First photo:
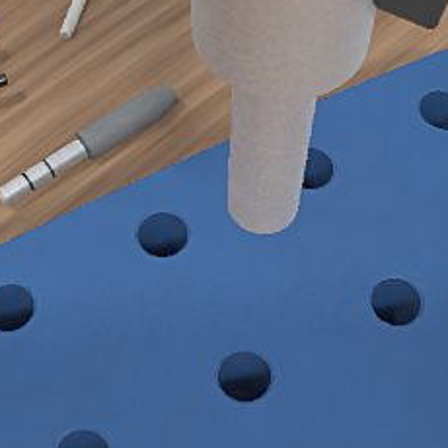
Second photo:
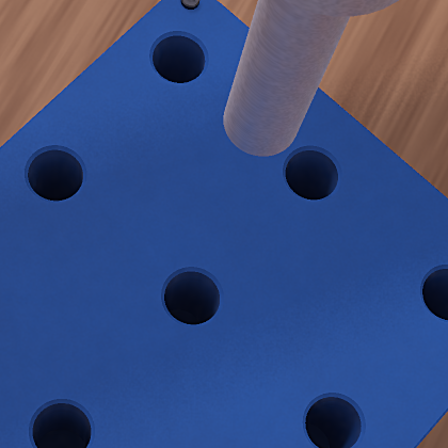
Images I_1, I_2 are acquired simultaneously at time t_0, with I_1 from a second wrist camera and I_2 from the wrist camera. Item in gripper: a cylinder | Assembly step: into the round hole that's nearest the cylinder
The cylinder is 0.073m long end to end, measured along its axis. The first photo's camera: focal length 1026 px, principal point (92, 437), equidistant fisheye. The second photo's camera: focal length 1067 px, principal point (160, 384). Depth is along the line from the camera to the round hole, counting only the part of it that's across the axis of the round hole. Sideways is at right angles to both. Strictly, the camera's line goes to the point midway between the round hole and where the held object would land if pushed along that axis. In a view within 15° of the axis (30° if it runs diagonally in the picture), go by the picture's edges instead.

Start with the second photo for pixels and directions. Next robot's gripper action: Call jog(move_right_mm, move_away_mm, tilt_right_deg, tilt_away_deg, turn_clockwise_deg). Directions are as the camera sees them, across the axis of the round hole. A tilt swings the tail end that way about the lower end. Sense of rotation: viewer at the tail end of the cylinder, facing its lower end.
jog(0.0, -0.1, 0, 0, 0)
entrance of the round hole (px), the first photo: (244, 375)
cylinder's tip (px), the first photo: (262, 202)
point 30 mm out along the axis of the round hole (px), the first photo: (250, 327)
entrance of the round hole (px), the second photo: (192, 296)
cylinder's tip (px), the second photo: (260, 121)
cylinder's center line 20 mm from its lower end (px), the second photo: (287, 51)
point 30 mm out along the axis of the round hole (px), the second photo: (211, 249)
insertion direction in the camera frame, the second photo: [-0.10, 0.24, 0.97]
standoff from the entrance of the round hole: 83.9 mm
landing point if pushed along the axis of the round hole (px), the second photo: (192, 296)
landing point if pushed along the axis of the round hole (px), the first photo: (244, 375)
